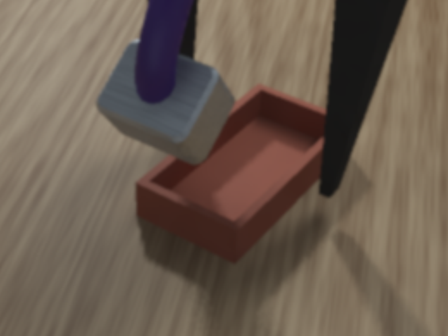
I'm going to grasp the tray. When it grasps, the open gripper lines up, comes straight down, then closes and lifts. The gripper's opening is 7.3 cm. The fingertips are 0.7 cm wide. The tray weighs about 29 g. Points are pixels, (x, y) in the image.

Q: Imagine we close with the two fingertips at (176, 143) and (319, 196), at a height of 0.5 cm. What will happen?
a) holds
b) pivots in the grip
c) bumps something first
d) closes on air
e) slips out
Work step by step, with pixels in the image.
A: Way in: clear.
The fingers overlap it by 1.3 cm from their tips.
Width at the pads: 5.1 cm
Once gripped, the pads press on it head-on.
Weight: about 29 g
Center of mass: (247, 170), 0.2 cm horizontally from the middle of where it's gripped
The pads can hold that.
Answer: a
